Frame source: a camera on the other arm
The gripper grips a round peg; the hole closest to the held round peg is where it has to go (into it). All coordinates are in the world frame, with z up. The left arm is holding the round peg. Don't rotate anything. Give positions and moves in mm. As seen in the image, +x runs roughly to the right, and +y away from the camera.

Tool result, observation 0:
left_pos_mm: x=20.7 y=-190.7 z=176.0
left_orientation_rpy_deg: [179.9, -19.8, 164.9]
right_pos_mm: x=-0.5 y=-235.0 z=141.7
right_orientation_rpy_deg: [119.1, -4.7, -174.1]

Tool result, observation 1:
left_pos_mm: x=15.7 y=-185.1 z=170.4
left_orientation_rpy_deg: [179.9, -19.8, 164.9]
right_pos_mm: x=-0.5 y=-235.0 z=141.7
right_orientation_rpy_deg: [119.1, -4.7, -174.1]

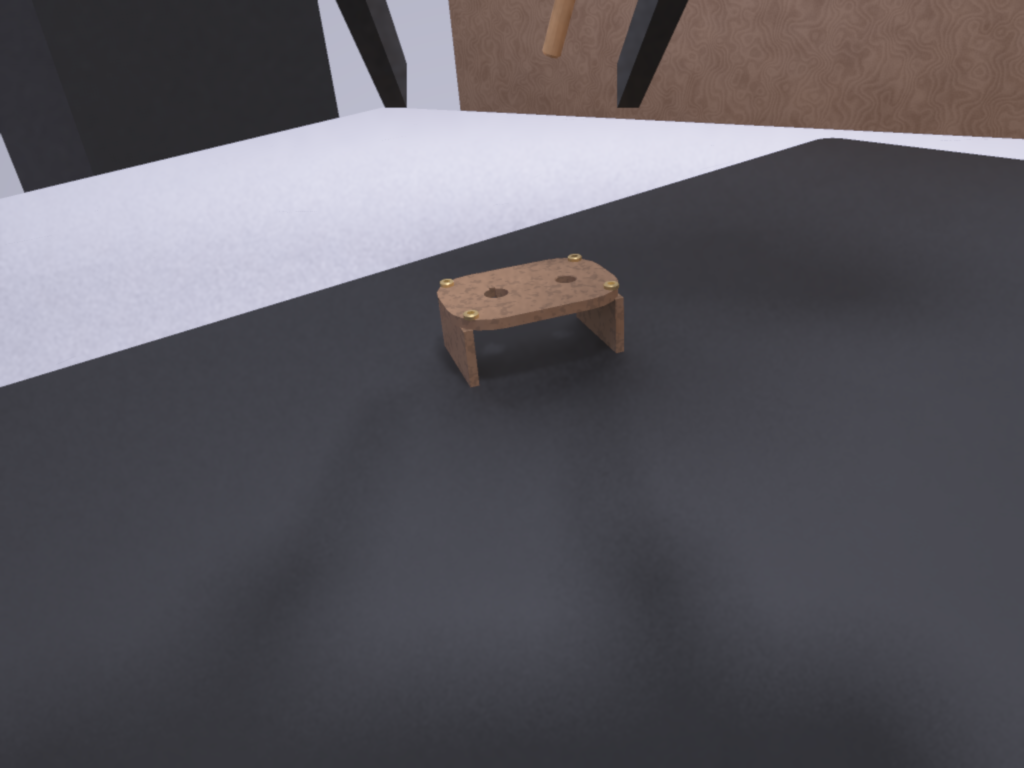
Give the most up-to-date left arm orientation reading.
[179.9, -19.8, 164.9]
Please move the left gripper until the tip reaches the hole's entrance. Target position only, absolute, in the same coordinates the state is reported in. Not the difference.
x=16.7 y=-181.9 z=99.3
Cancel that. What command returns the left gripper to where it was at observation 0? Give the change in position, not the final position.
x=5.0 y=-5.6 z=5.6
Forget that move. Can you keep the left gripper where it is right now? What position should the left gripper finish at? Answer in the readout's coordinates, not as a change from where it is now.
x=15.7 y=-185.1 z=170.4
